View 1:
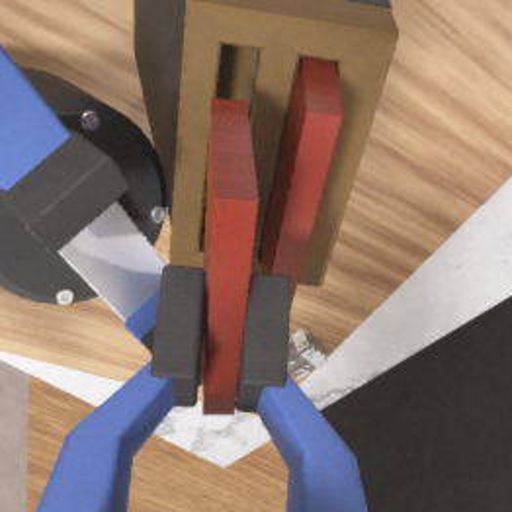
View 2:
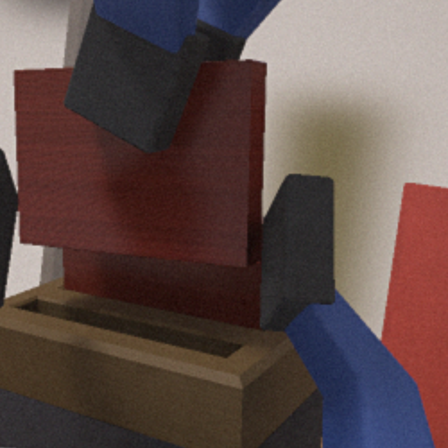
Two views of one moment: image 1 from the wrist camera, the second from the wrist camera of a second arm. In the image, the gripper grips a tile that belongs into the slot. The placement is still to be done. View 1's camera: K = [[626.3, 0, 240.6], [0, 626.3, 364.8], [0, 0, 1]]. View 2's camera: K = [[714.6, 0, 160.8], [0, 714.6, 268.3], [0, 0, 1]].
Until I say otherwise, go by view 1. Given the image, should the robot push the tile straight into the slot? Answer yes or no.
No. Swing the tile's rear end 4° to the left, pivoting on its leading end. Turn it 3° clockwise, as seen from its rear end. Shift the tile 3.3 mm nearer to the camera. Then push it straight in.
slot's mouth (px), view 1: (225, 165)
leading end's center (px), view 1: (220, 215)
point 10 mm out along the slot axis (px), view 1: (223, 188)
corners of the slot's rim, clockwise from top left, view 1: (221, 44), (261, 51), (228, 257), (198, 253)
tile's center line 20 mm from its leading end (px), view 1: (223, 270)
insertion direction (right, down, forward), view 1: [0.03, -0.74, 0.67]
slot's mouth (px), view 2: (120, 322)
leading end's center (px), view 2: (131, 252)
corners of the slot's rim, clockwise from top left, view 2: (12, 306), (37, 296), (245, 342), (225, 356)
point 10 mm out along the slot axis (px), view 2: (119, 277)
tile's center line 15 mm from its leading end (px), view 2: (131, 178)
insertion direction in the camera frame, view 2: [0.01, 0.96, 0.28]
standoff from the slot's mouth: 15.9 mm
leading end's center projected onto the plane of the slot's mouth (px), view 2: (133, 325)
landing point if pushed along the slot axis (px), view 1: (224, 177)
